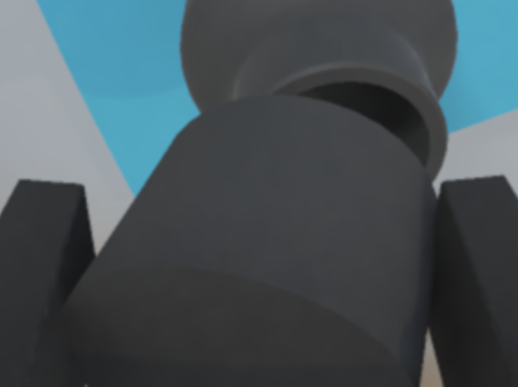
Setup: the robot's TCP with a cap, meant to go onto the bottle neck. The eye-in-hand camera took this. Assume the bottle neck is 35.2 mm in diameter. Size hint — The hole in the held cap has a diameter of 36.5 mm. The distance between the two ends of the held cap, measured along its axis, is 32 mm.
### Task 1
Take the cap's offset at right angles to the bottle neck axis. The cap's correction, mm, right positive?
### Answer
7.9 mm
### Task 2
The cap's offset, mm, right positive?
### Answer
-7.9 mm
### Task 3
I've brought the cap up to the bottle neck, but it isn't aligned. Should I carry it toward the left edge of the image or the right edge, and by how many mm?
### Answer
The right edge, 7.9 mm
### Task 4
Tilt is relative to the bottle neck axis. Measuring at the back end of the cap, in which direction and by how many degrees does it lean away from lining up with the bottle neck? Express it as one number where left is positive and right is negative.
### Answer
+16°
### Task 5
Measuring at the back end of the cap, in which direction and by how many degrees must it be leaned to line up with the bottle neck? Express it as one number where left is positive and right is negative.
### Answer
-16°
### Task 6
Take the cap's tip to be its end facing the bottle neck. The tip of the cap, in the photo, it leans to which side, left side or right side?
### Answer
right
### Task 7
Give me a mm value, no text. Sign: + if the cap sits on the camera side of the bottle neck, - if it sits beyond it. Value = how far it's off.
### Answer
3.4
